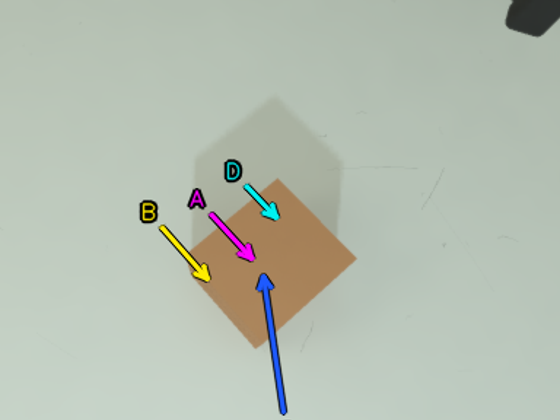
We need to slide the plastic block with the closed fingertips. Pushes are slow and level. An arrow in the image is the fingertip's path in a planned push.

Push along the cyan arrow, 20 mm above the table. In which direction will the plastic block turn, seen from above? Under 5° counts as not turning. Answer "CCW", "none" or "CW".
CW
